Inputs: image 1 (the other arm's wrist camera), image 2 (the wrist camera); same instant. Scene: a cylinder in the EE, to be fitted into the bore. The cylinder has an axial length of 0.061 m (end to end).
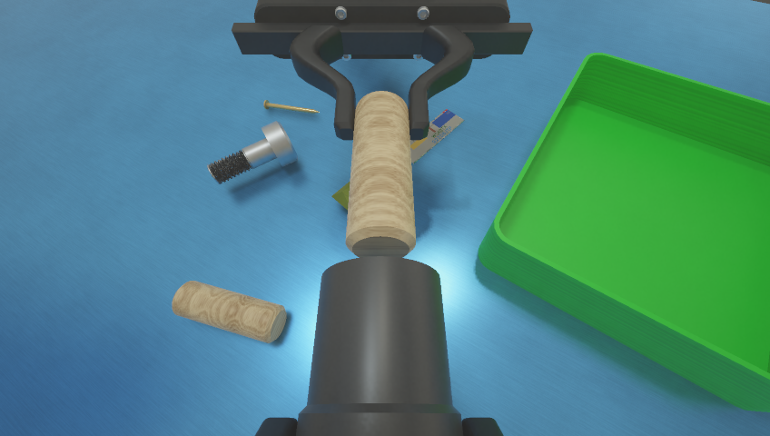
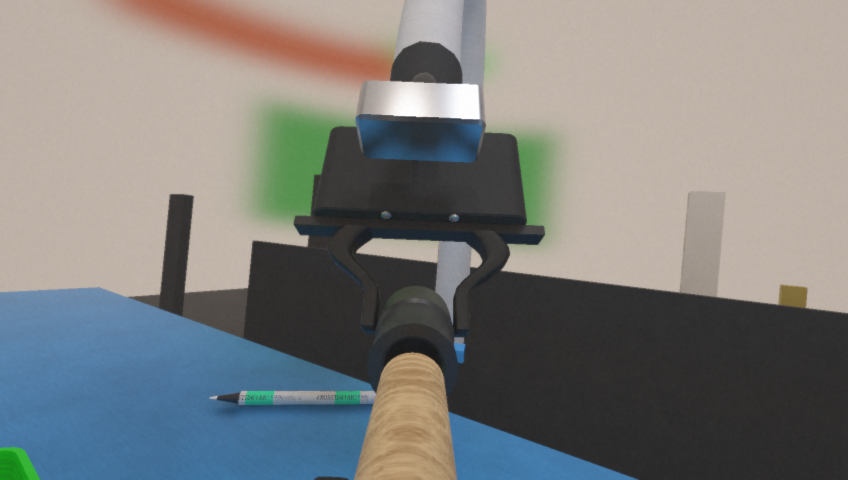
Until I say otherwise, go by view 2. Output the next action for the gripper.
It's lined up and straight, so guide it straight in.

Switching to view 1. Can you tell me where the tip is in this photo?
x=380, y=250

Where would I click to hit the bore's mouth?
x=380, y=281

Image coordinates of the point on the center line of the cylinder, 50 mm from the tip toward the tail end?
x=381, y=129

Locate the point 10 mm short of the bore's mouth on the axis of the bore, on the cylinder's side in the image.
x=381, y=248

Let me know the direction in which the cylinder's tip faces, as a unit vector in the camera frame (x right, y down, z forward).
[0.00, 0.84, -0.54]

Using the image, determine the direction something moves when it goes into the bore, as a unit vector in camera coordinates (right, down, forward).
[0.00, 0.85, -0.53]

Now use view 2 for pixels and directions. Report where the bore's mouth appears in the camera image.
x=412, y=368

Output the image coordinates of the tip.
x=412, y=381

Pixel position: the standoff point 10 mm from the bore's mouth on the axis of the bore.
x=411, y=381

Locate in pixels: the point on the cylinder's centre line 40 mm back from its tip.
x=406, y=473

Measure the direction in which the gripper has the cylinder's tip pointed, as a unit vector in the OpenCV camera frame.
[0.00, -0.07, 1.00]

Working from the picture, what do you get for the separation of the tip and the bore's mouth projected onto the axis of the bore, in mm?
9 mm

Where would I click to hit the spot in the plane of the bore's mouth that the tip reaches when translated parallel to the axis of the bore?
x=413, y=368

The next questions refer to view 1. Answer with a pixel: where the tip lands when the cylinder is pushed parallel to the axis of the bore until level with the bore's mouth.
x=380, y=281
